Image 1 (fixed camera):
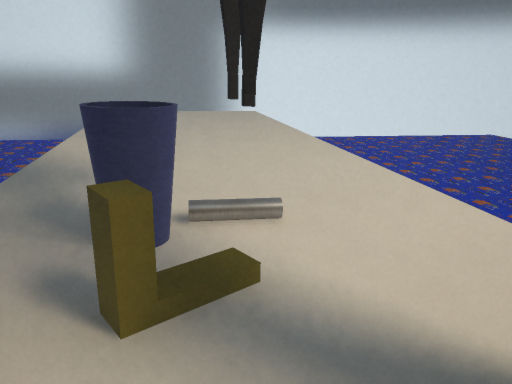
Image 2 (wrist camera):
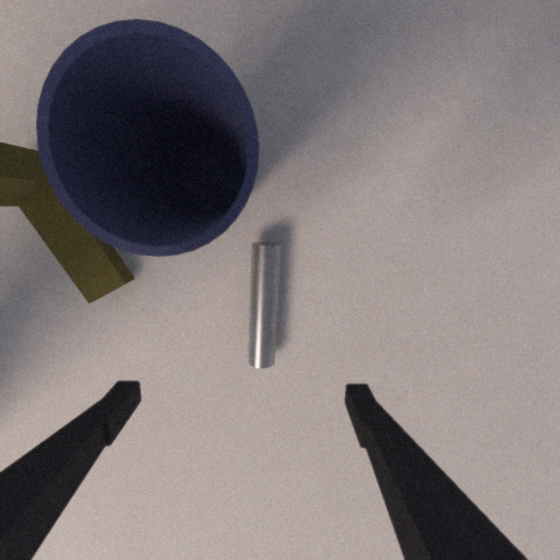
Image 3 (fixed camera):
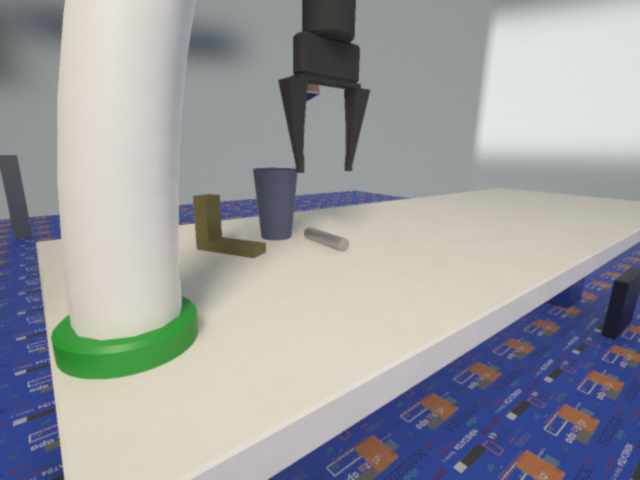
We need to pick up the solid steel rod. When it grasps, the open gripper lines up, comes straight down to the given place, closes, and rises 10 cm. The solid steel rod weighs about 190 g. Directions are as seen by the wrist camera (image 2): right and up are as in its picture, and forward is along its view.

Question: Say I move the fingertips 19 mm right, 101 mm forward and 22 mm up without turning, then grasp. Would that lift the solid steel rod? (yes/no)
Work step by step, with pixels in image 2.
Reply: Open fingertips: (233, 307) and (340, 309)
Their height above the table: 2 mm
Way in: clear.
The fingers overlap it by 17 mm from their tips.
Width at the pads: 19 mm
Once gripped, the pads press on it about 5° from head-on.
Weight: about 190 g
Center of mass: (263, 305), 4 mm horizontally from the middle of where it's gripped
The pads can hold that.
Answer: yes

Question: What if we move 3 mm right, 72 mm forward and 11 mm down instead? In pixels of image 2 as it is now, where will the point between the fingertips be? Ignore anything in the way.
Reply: (263, 365)

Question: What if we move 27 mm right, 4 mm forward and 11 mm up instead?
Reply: (313, 360)

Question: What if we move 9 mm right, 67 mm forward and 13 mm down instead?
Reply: (273, 371)

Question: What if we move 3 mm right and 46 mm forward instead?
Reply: (259, 360)

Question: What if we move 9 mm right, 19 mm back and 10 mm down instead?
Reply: (265, 446)

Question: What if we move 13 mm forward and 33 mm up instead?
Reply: (247, 301)

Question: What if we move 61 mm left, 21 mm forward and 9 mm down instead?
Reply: (112, 394)
